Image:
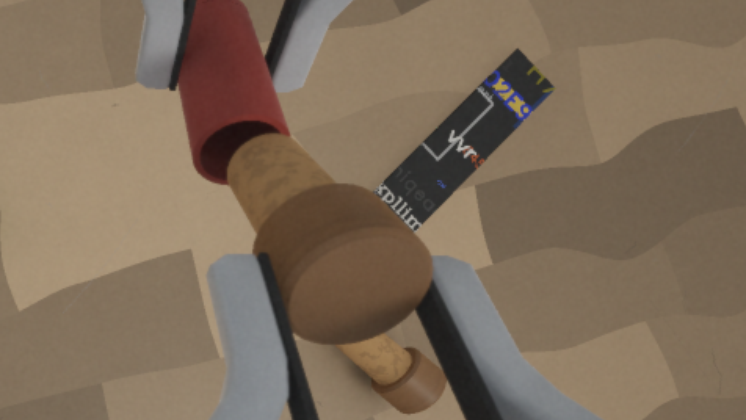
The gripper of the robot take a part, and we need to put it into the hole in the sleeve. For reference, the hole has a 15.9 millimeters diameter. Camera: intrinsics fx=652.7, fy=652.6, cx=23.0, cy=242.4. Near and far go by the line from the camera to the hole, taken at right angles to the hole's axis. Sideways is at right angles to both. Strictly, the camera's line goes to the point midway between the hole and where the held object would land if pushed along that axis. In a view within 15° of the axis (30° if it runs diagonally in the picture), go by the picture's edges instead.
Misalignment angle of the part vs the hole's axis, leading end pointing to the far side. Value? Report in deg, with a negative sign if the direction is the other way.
13
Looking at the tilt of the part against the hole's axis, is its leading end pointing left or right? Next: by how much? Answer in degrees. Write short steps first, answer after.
Leading end at [265, 168]
30 mm back along its center line: [331, 257]
If it were straight, that would be at [301, 295]
The difference has a component of 37.5 px right
At about 6.73 px/mm, that's 37.5 / 6.73 = 5.6 mm
Its tail end leans asin(5.6 / 30) = 11° that way, so its leading end points left
So: 11 deg left
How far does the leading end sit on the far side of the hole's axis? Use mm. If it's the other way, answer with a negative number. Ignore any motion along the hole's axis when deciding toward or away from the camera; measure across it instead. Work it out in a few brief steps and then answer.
Leading end at [265, 168], hole at [241, 152]
Gap along the axis ≈ 2.3 mm
Pushed straight in, it lands at [262, 160]
Its miss has a component of 13.7 px to the far side
Scale that way ≈ 3.57 px/mm
Offset = 13.7 / 3.57 = 3.8 mm
So: 3.8
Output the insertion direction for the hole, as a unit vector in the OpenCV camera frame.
[0.03, -0.77, 0.63]
